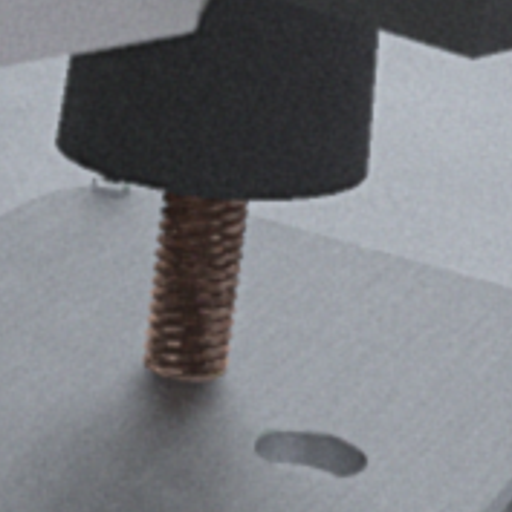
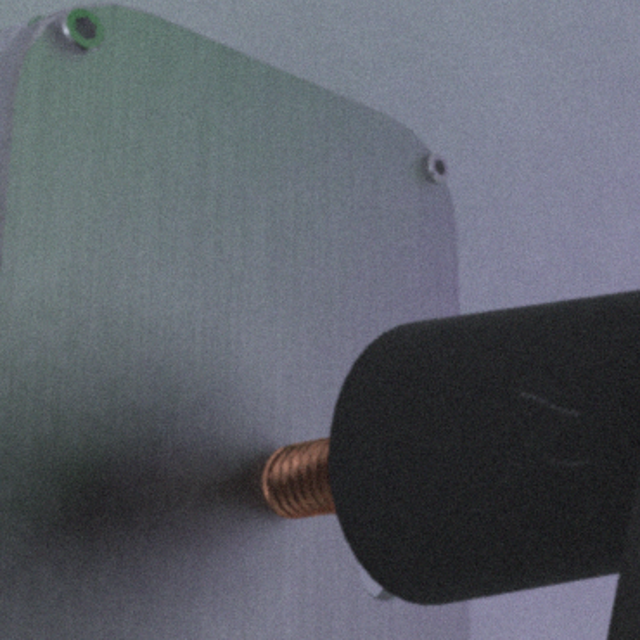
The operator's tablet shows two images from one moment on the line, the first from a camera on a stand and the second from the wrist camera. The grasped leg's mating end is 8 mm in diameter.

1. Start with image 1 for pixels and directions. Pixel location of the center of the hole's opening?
x=309, y=452
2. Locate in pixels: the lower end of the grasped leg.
x=184, y=367
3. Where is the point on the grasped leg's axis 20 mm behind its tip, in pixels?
x=210, y=155
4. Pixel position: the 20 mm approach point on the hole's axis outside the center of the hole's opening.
x=355, y=234
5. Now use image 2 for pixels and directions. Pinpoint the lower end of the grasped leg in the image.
x=290, y=481
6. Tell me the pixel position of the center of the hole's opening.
x=388, y=556
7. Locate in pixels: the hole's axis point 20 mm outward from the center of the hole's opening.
x=532, y=542
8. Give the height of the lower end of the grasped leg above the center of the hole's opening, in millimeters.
0
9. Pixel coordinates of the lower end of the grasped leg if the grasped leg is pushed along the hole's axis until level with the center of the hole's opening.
x=287, y=482
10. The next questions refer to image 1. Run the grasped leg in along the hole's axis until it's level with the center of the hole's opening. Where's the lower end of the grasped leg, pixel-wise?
x=184, y=371
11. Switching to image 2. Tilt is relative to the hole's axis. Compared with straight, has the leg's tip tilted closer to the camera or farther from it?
Farther from the camera.
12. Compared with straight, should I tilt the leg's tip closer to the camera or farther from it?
Closer to the camera.
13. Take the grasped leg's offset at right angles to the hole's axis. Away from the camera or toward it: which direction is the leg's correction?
Away from the camera.
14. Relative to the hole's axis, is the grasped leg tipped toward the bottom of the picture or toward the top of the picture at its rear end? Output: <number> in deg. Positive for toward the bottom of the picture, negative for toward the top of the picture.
-1
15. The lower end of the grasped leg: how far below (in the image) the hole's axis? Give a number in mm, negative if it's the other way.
-9
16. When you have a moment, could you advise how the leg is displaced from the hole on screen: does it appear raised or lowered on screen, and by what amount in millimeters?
Raised, 9 mm
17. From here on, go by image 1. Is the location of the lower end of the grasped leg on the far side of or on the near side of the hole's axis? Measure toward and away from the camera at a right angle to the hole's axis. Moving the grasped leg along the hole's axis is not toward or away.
far side
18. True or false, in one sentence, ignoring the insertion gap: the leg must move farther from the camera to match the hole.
False, it must not move farther from the camera.
